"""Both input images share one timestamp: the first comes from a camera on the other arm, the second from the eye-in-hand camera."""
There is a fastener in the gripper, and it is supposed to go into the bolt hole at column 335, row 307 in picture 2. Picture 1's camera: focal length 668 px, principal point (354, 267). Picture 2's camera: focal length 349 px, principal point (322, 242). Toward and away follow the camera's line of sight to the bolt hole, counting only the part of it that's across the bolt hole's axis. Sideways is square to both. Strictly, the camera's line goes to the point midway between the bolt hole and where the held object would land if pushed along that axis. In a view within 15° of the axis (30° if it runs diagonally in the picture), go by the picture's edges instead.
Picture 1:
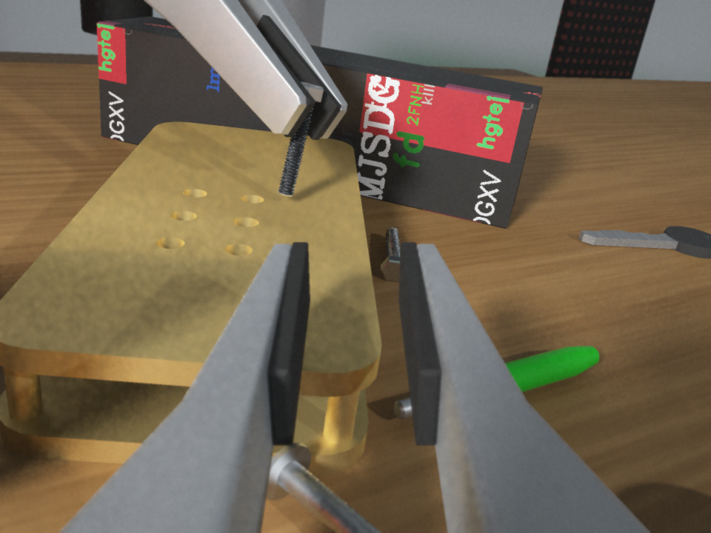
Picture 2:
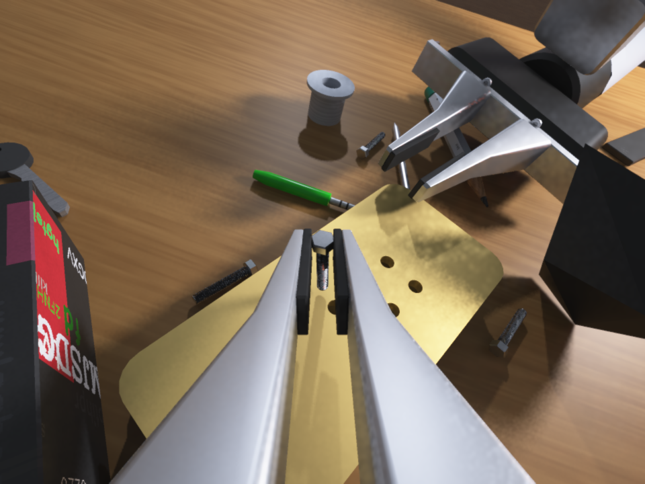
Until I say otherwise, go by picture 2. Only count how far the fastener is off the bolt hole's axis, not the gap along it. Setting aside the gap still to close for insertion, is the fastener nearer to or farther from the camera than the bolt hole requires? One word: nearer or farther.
farther

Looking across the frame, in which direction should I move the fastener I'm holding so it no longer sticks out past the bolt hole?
To the right.

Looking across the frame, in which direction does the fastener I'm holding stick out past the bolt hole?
To the left.

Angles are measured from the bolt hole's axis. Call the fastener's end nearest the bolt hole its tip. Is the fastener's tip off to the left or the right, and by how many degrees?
The right, 10°

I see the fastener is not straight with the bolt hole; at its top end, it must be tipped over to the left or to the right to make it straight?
It must be tipped to the right.
